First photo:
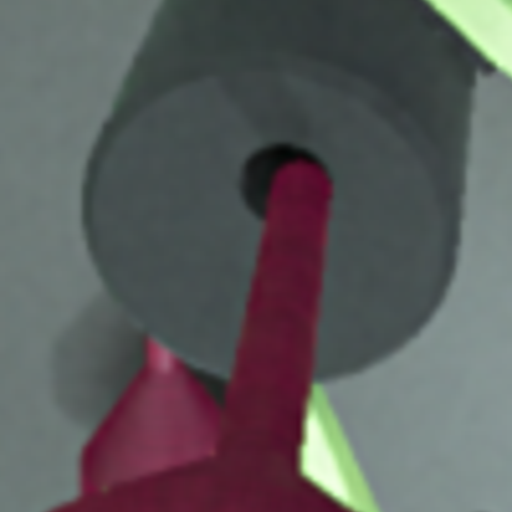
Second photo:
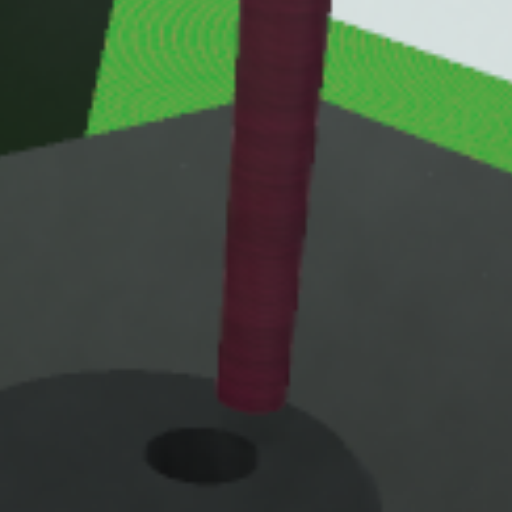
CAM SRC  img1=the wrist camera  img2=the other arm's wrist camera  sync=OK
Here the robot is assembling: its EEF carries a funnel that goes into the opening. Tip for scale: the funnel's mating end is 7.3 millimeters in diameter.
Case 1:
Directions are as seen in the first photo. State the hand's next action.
Swing the funnel's rear end 2.5° left, pivoting on its tip. Shift the funnel 1.7 mm left and 3.5 mm farther from the camera. Then push it straight in.
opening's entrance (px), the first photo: [285, 186]
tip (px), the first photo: [302, 188]
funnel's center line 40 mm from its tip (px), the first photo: [261, 445]
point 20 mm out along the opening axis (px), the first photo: [256, 294]
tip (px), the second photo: [251, 395]
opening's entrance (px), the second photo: [202, 454]
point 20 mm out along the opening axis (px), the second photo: [213, 230]
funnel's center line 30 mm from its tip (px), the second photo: [281, 46]
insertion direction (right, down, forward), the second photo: [-0.03, 0.95, 0.31]
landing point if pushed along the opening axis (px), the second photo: [248, 453]
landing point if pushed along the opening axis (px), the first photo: [309, 161]
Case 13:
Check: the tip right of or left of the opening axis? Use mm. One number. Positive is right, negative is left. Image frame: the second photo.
3.8
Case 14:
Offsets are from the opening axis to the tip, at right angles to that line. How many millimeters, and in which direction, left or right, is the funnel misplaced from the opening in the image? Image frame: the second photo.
3.8 mm, right
